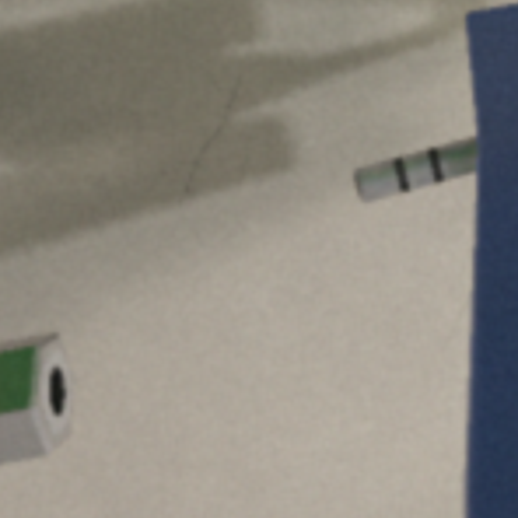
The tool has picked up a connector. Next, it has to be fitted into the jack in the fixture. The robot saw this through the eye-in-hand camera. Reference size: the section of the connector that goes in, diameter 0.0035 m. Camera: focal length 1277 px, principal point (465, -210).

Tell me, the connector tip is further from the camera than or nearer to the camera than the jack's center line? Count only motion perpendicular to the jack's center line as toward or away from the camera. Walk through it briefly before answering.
Leading end at (356, 187), jack at (56, 391)
Gap along the axis ≈ 24.6 mm
Pushed straight in, it lands at (114, 232)
Its miss has a component of 69.6 px further from the camera
Scale that way ≈ 3.79 px/mm
Offset = 69.6 / 3.79 = 18.4 mm
=> Further
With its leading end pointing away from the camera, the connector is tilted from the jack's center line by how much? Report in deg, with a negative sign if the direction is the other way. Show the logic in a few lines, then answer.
If it were straight, the connector would be seen about 82° from end-on
It's seen about 88° from end-on
Its tail end leans 88 - 82 = 6° further from the camera, so its leading end points nearer to the camera
=> -6
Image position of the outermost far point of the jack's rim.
(65, 388)
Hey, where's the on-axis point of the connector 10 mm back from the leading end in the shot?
(452, 160)
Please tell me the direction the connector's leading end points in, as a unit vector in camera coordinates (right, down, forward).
[-0.96, 0.24, -0.12]
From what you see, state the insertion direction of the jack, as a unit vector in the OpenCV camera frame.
[-0.98, 0.18, 0.00]
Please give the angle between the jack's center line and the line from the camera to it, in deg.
69 degrees
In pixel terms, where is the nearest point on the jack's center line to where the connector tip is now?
(346, 337)
